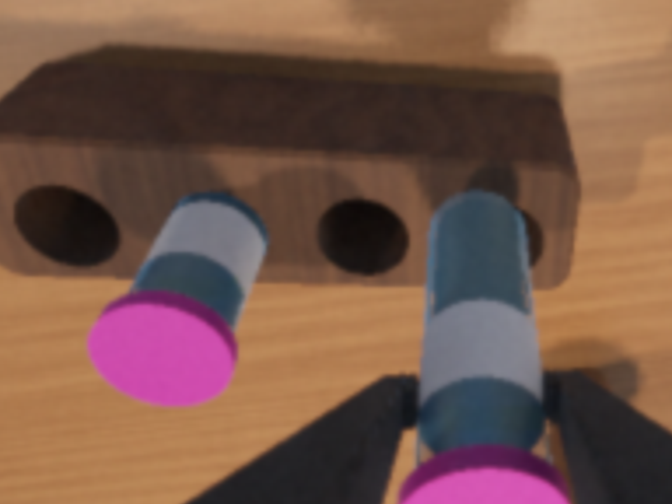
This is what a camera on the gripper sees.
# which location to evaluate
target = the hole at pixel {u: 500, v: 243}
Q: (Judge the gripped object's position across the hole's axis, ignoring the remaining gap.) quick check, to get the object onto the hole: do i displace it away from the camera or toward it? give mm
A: away from the camera, 14.5 mm
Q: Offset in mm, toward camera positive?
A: 14.5 mm
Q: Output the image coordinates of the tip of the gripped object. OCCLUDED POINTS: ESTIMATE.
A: x=477, y=231
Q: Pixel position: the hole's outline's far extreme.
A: x=501, y=279
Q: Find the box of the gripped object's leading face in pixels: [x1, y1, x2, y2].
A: [435, 193, 520, 266]
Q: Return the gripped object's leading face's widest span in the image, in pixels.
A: 85 px
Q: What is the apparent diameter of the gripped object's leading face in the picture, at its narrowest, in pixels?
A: 73 px
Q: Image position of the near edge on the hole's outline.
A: x=498, y=204
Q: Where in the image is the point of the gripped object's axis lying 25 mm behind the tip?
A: x=478, y=283
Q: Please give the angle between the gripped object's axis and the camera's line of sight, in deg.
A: 32°
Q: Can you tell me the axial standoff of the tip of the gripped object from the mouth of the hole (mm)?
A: 16.1 mm
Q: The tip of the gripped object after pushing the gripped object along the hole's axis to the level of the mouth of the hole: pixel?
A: x=477, y=202
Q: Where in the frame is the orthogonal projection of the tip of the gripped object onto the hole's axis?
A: x=502, y=273
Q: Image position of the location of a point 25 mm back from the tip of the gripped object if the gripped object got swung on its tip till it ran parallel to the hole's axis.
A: x=478, y=283
